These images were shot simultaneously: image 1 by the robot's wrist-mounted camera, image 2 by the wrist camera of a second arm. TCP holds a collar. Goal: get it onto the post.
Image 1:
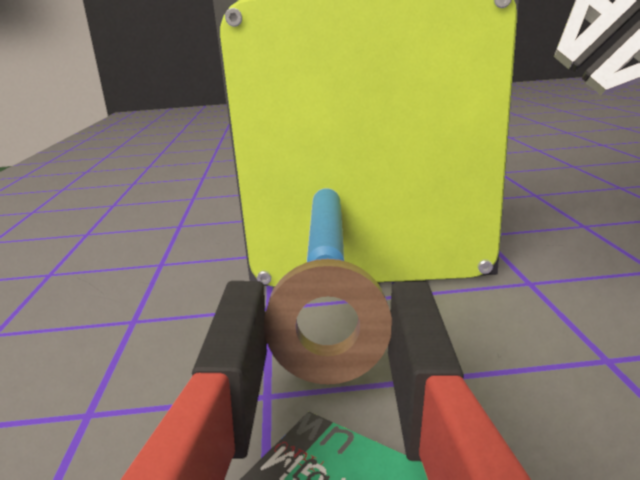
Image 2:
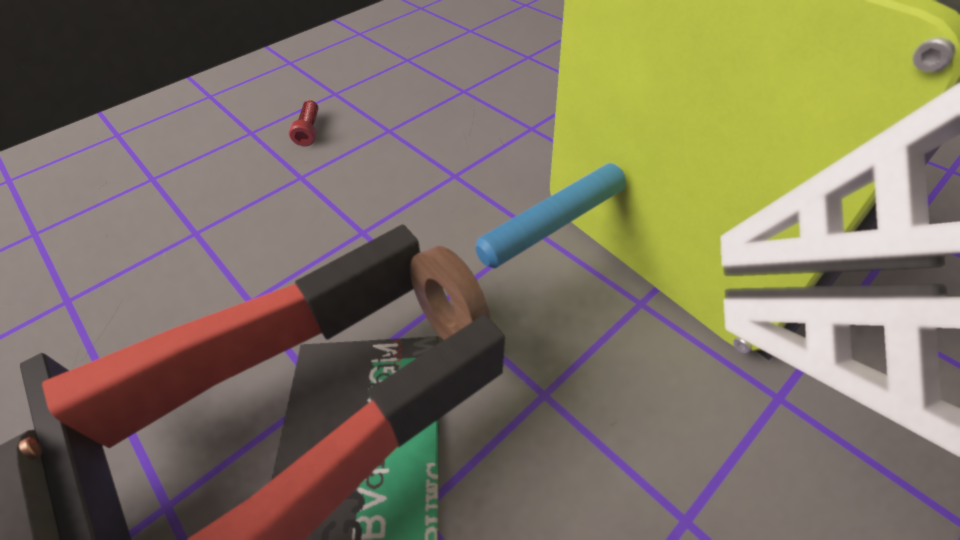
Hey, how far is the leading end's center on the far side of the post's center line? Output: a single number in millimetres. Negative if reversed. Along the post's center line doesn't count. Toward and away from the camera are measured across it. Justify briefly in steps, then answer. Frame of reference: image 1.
Image 1: leading end at (327, 316), post at (325, 265)
Image 2: leading end at (457, 293), post at (482, 256)
Let g be the gap along the axis, d the offset away from image 1's camera, and s the offset to the right in image 1
s ≈ 0.7 mm
In image 1 it looks 13.4 mm out along the axis: 0.43 g + 0.9 d - 0.01 s = 13.4
In image 2 it looks 12.5 mm out along the axis: 0.92 g + 0.32 d - 0.2 s = 12.5
Solving: g = 10.3 mm, d = 10.0 mm
Answer: 10.0
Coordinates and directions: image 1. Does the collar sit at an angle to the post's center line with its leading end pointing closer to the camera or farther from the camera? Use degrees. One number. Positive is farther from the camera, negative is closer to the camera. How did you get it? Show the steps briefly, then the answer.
If it were straight, the collar would be seen about 31° from end-on
It's seen about 23° from end-on
Its back end leans 31 - 23 = 8° closer to the camera, so its leading end points farther from the camera
Answer: 8
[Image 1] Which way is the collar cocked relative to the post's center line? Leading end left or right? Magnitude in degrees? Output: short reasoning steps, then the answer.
Leading end at (327, 316)
10 mm back along its center line: (328, 333)
If it were straight, that would be at (327, 338)
The difference has a component of 0.7 px right
At about 4.08 px/mm, that's 0.7 / 4.08 = 0.2 mm
Its back end leans asin(0.2 / 10) = 1° that way, so its leading end points left
Answer: 1° left
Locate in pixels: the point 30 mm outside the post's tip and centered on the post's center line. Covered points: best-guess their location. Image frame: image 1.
(324, 324)
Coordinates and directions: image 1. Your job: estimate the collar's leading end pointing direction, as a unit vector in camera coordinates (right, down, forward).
[0.00, -0.25, 0.97]
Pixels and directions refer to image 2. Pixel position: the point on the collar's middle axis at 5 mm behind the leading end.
(443, 301)
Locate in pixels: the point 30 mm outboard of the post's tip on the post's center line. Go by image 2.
(396, 307)
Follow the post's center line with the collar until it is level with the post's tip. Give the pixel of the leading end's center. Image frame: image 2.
(483, 277)
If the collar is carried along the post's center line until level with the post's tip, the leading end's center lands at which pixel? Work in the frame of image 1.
(327, 298)
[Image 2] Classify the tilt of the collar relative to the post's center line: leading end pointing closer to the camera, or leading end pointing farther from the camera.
Farther
